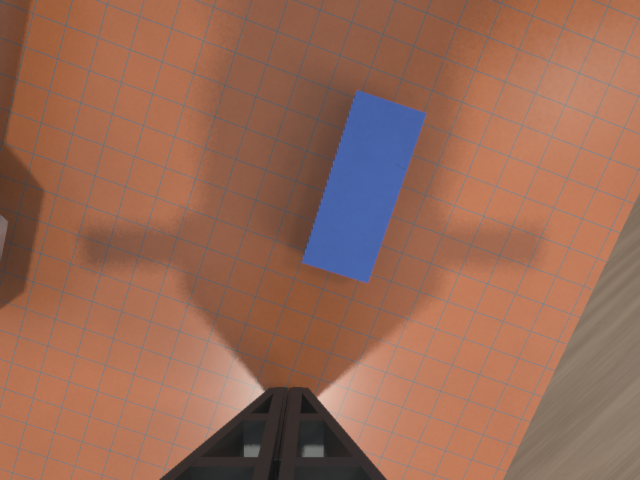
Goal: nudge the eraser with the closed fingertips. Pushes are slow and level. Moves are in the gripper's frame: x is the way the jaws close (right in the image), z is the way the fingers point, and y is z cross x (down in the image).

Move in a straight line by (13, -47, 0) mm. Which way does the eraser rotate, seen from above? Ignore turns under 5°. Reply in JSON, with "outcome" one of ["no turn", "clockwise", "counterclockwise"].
{"outcome": "no turn"}
